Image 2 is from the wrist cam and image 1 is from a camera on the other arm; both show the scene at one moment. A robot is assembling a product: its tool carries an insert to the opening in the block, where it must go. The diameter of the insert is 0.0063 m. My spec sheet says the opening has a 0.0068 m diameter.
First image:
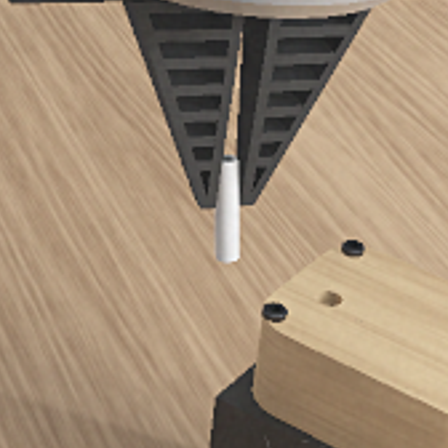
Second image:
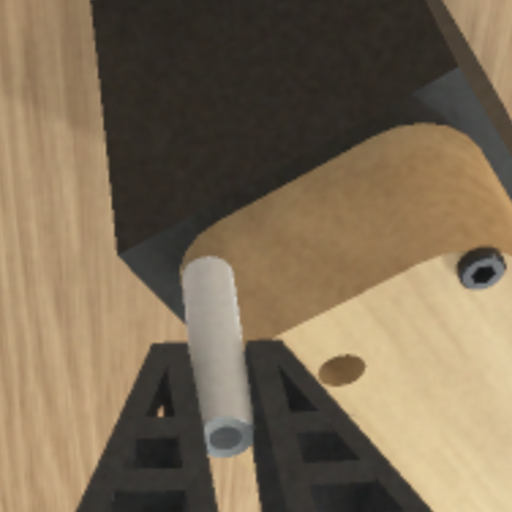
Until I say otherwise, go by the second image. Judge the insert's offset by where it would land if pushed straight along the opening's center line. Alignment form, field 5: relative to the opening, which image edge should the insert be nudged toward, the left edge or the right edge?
Right edge
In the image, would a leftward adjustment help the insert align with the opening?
No
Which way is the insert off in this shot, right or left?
It's off to the left.
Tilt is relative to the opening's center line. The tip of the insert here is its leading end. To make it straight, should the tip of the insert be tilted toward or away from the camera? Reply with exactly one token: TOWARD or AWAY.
TOWARD
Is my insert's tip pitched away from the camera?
Yes.
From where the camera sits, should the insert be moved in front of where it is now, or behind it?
behind
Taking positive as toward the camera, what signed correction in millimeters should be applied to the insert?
-26 mm
